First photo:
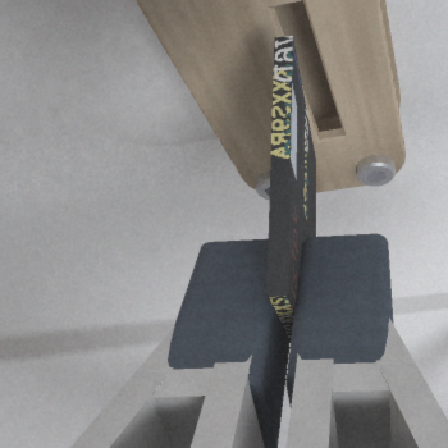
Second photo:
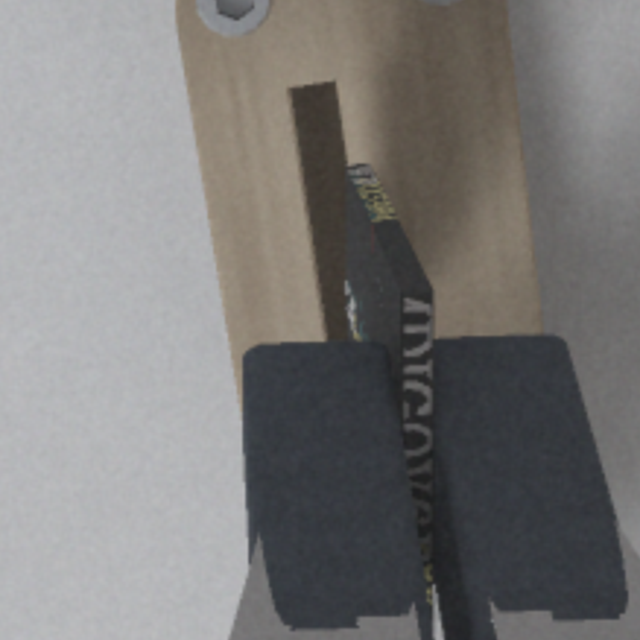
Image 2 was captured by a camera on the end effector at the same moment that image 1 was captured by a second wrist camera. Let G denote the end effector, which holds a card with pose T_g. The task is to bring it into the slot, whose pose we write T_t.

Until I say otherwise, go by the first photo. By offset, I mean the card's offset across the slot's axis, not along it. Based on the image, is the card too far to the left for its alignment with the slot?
Yes
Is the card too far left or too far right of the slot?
left
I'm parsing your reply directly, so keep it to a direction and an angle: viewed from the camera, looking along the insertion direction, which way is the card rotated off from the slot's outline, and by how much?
clockwise 7.4°
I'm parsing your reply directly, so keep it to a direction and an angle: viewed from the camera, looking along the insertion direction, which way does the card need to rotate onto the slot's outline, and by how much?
counterclockwise 7.4°
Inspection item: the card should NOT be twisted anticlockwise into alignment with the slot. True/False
False
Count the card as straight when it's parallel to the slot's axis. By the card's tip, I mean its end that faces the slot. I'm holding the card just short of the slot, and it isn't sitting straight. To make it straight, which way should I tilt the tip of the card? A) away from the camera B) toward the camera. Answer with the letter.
A
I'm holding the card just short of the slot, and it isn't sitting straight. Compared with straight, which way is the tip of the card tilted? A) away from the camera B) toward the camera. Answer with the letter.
B
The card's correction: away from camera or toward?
Away from the camera.
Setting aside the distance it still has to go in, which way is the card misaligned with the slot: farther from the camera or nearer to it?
Nearer
